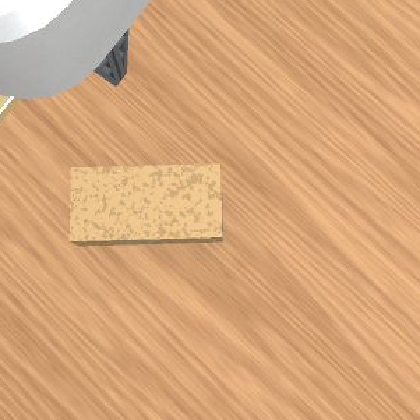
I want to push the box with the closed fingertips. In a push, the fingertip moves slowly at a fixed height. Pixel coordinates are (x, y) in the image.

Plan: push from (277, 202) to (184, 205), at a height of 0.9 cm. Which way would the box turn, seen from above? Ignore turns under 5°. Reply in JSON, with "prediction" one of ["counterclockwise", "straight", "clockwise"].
{"prediction": "straight"}
